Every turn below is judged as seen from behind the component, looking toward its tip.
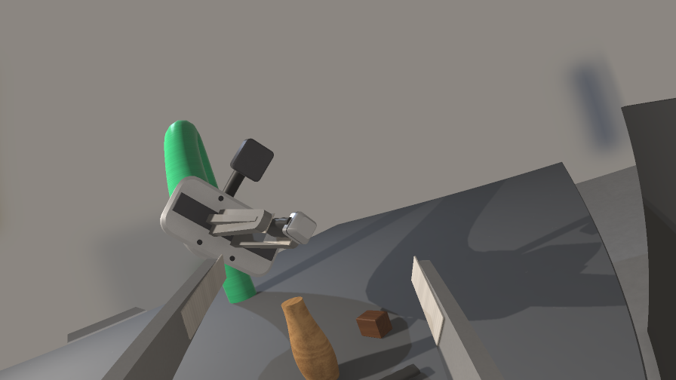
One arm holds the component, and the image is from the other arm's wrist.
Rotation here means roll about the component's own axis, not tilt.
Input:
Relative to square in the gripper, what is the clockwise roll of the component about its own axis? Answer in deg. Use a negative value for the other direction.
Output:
-7
